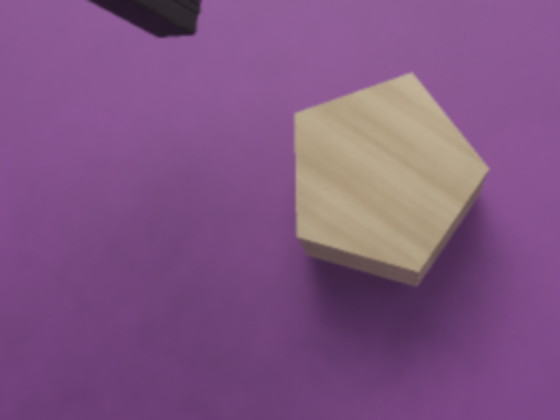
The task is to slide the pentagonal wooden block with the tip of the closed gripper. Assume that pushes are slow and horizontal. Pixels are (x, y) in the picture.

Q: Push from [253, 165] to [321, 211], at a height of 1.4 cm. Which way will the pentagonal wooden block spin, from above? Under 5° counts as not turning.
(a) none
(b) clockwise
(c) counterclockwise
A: c
